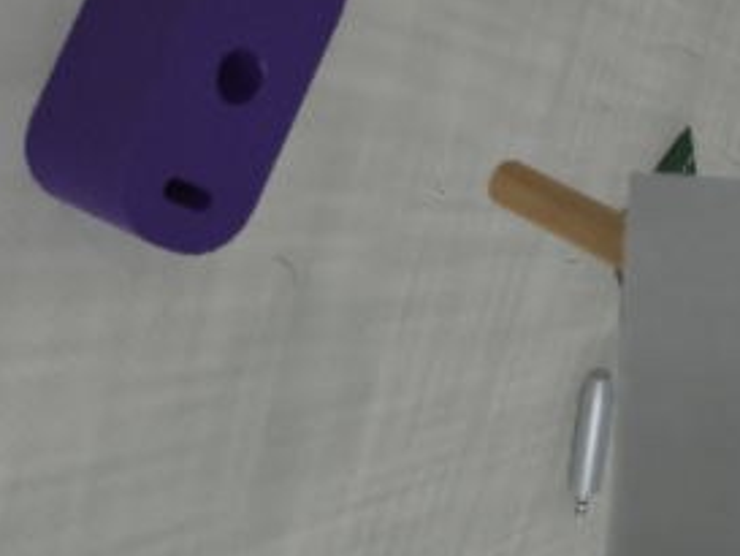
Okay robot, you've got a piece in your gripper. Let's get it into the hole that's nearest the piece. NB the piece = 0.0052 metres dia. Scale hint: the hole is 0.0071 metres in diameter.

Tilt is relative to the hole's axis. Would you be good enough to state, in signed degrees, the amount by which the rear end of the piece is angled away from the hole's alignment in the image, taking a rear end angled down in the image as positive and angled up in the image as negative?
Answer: +5.3°
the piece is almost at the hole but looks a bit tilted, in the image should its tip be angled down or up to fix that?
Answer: its tip should be angled down.
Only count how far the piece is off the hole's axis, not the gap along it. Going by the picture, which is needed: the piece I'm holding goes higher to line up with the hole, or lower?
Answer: higher
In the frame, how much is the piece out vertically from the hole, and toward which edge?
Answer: 0.8 mm, toward the bottom edge
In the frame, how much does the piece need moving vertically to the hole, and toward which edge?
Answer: 0.8 mm, toward the top edge
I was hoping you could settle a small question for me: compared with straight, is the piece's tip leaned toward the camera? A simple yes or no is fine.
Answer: No
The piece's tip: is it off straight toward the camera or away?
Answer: Away, by 9.1°.
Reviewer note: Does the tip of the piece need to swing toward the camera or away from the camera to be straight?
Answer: The tip needs to swing 9.1° toward the camera.
